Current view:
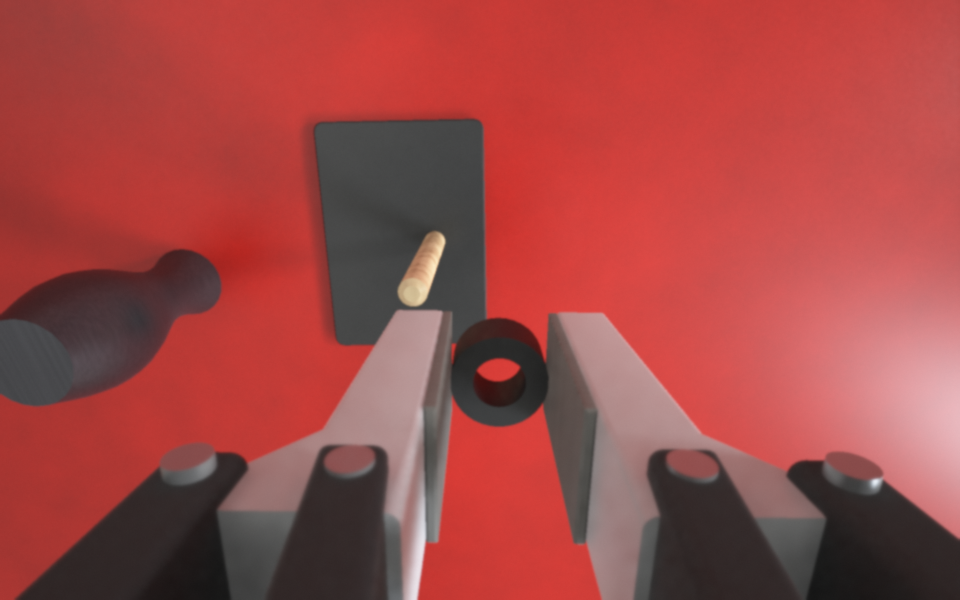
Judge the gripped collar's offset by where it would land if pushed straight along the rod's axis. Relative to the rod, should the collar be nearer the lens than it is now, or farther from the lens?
Nearer

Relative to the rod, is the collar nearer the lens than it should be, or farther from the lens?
Farther

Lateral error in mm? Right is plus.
20.2 mm
